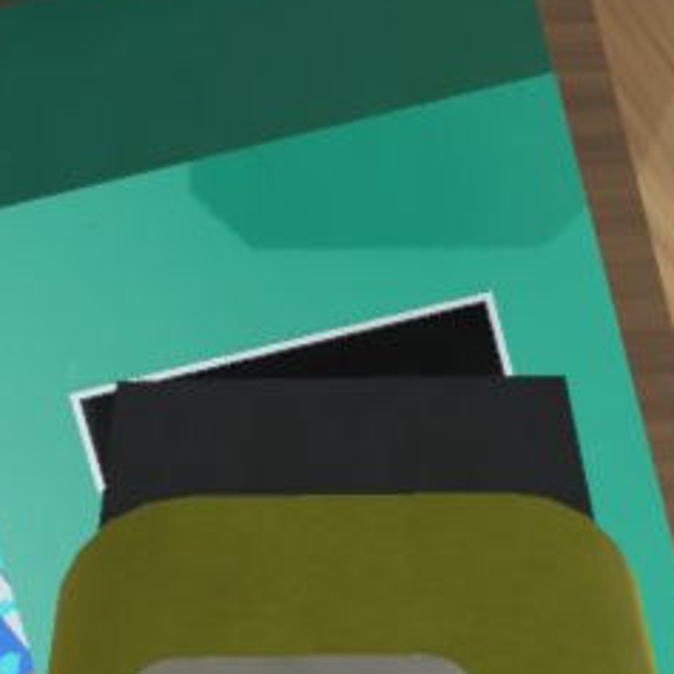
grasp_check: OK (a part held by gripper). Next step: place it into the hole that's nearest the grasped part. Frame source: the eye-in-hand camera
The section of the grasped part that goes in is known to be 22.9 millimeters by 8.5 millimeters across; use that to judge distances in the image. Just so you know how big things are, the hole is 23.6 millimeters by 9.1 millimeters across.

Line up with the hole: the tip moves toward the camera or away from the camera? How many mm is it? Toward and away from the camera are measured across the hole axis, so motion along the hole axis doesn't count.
away, 5.1 mm
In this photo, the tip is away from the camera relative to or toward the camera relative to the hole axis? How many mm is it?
toward, 5.1 mm
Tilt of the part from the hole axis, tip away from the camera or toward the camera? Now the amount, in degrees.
0.0 deg
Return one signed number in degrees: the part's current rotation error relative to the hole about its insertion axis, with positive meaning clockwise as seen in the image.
14.0
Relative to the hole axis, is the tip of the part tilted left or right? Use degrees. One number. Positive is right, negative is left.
0.0
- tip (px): [341, 452]
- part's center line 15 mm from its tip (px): [347, 610]
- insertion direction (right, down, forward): [-0.01, -0.19, 0.98]
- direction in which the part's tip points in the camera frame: [-0.01, -0.19, 0.98]
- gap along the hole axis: 13.2 mm
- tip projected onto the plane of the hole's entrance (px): [337, 336]
